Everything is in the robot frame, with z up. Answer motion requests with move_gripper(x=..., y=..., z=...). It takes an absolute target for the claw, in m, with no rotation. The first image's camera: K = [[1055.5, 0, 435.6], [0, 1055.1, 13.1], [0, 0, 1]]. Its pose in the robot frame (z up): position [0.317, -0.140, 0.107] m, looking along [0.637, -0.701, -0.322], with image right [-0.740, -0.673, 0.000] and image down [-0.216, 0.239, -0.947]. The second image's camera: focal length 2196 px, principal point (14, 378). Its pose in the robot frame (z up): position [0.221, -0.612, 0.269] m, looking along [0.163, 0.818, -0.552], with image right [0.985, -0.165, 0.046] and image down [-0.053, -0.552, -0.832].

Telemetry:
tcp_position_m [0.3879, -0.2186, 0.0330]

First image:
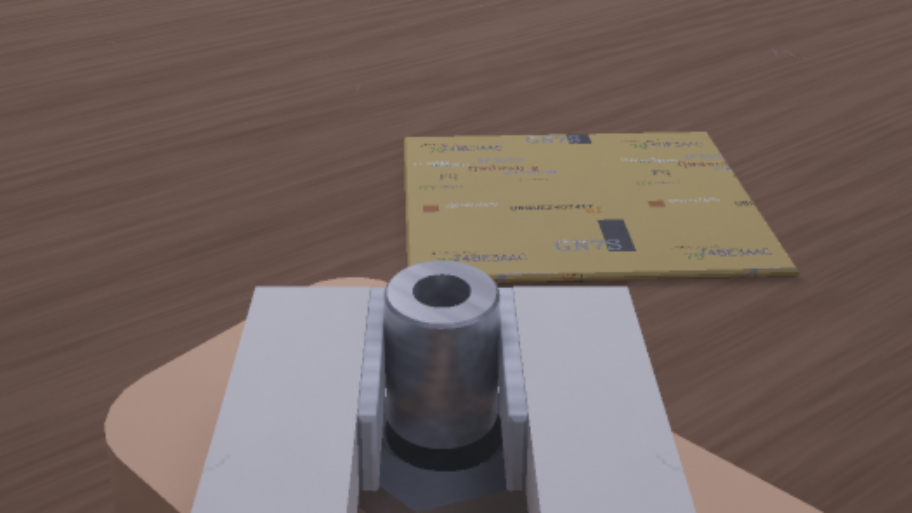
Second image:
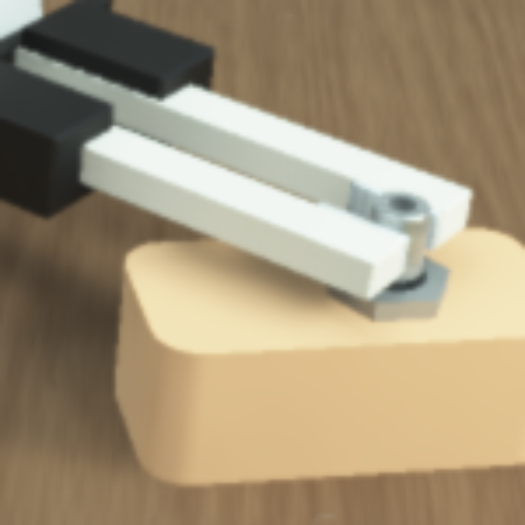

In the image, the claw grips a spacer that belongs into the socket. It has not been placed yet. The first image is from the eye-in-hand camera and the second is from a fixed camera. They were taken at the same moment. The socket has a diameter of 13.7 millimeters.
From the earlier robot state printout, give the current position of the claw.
[0.3879, -0.2186, 0.0330]
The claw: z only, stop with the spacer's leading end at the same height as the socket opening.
move_gripper(x=0.3879, y=-0.2186, z=0.0315)
